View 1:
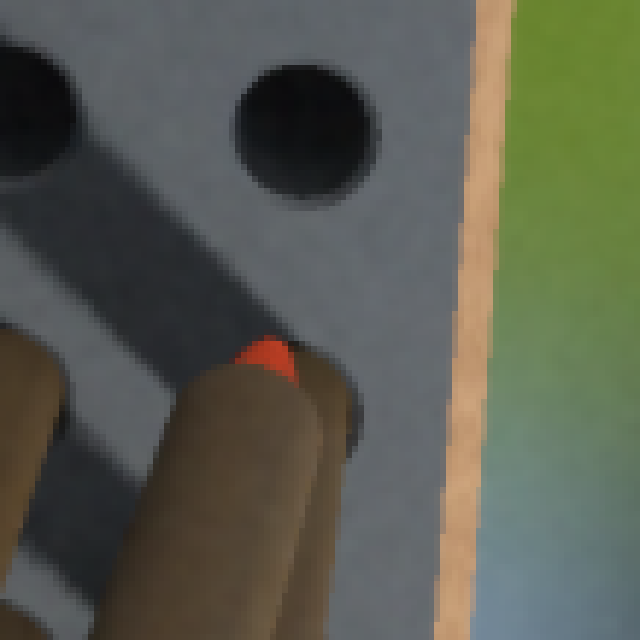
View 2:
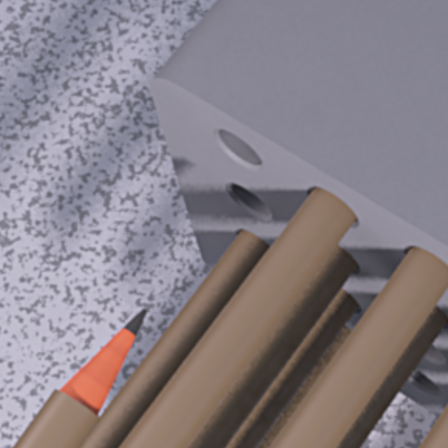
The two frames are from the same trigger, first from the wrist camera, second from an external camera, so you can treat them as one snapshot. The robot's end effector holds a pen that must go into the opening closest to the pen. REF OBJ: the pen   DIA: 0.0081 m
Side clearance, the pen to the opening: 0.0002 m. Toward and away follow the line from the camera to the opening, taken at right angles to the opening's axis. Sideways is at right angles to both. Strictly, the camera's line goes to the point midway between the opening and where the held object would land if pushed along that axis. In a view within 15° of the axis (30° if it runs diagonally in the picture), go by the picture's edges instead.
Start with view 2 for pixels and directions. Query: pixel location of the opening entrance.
(238, 150)

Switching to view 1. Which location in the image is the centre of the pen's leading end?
(276, 335)

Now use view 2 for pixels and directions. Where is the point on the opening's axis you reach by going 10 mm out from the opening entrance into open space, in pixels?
(200, 197)

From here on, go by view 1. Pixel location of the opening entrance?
(300, 133)

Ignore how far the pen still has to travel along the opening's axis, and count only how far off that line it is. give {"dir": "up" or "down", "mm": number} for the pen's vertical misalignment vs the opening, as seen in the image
{"dir": "down", "mm": 4.1}

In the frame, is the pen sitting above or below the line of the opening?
Below

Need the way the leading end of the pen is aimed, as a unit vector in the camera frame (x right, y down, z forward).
[0.05, -0.32, 0.95]

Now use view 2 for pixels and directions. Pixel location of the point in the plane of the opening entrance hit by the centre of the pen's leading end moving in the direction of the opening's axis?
(259, 162)

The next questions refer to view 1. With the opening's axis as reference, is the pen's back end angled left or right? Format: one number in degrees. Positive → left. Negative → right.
3

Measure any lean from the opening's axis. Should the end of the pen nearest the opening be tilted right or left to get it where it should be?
left

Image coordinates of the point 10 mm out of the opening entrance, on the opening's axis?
(293, 174)

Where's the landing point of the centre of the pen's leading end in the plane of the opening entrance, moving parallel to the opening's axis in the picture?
(300, 199)

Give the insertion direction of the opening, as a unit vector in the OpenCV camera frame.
[0.00, -0.30, 0.95]

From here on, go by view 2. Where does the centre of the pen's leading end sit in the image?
(145, 309)

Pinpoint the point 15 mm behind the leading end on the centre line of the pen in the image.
(87, 390)

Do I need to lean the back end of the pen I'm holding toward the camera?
Yes.

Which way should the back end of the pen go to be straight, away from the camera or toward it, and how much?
Toward the camera, 2 degrees.
